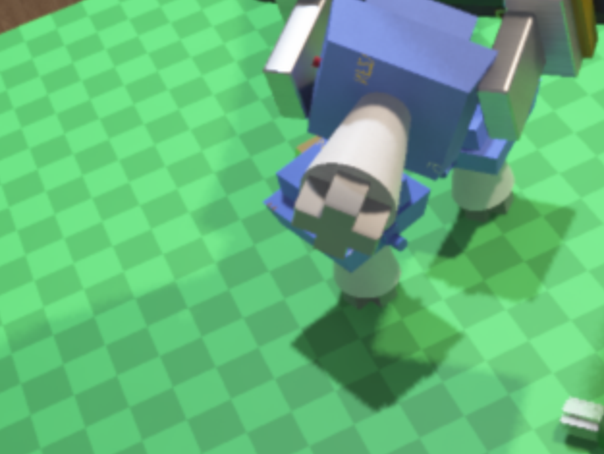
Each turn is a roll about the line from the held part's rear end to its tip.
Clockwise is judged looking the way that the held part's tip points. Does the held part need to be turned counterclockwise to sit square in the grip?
no
